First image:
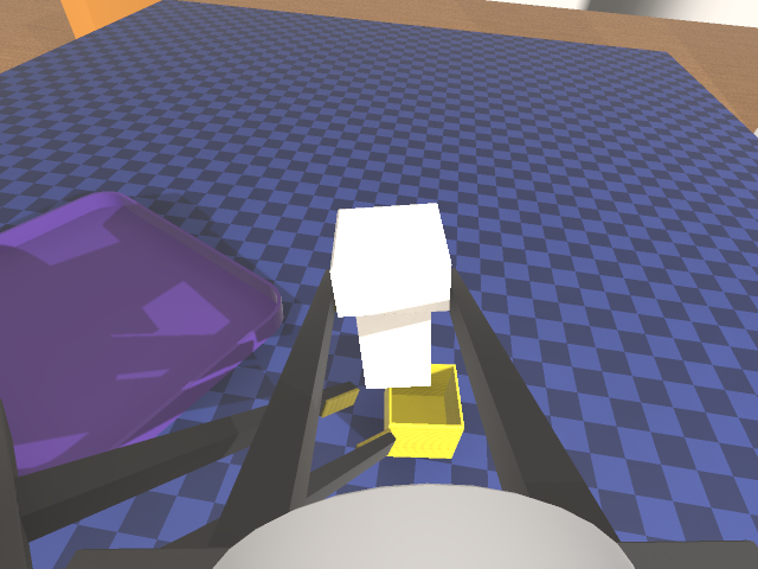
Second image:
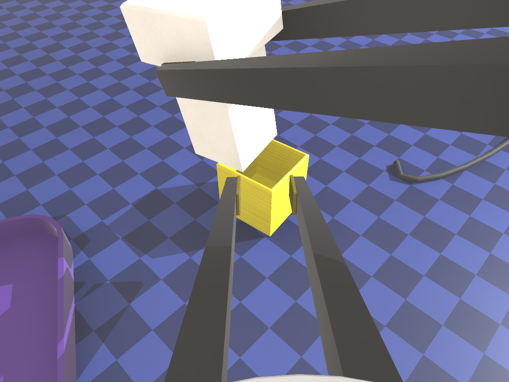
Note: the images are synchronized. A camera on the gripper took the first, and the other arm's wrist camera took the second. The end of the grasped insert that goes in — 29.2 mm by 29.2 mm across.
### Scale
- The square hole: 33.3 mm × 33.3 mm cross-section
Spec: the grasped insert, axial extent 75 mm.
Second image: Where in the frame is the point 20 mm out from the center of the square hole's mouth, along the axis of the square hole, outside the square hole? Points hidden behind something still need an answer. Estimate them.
(264, 128)

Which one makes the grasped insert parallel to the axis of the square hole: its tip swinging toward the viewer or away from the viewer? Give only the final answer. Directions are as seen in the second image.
toward

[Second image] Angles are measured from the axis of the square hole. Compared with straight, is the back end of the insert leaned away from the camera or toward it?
Toward the camera

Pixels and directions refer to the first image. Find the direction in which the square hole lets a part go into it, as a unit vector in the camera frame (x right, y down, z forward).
[-0.06, 0.70, 0.71]

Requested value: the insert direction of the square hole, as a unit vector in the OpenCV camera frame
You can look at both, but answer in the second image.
[0.00, 0.71, 0.70]

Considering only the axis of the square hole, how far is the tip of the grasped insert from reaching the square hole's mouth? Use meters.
0.0159 m

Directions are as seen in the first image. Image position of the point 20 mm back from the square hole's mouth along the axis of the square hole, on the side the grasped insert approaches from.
(430, 370)

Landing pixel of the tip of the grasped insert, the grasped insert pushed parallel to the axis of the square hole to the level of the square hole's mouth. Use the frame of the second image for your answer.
(237, 169)

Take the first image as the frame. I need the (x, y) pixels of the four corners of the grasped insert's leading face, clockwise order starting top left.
(369, 344), (422, 341), (427, 385), (369, 388)

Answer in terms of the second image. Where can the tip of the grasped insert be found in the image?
(236, 145)

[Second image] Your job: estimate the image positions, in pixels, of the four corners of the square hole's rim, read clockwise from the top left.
(219, 163), (256, 133), (306, 154), (271, 189)

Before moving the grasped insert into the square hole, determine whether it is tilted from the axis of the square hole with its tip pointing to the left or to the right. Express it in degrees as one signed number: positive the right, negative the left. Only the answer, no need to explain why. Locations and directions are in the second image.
+9

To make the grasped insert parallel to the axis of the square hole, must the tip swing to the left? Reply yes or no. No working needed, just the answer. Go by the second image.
yes

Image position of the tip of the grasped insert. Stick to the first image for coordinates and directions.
(396, 364)

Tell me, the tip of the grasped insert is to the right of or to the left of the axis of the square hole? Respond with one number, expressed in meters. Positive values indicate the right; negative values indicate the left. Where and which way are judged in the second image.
-0.0136

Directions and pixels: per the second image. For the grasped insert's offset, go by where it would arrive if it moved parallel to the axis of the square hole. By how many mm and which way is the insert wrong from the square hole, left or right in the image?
13.6 mm left

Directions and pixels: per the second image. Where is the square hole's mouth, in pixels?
(263, 158)

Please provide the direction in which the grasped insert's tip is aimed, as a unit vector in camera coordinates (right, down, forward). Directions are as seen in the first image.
[0.07, 0.77, 0.64]

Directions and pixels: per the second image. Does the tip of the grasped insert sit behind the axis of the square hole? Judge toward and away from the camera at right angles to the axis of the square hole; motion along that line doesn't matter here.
no

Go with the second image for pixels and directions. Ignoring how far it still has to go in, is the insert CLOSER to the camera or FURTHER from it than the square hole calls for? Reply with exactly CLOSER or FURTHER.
CLOSER

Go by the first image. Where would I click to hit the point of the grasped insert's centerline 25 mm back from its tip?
(394, 327)

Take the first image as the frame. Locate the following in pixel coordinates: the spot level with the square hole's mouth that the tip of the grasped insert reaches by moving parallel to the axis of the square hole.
(394, 381)

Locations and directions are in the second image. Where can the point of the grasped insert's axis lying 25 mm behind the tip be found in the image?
(226, 103)

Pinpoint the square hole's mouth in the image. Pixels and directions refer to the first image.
(424, 392)
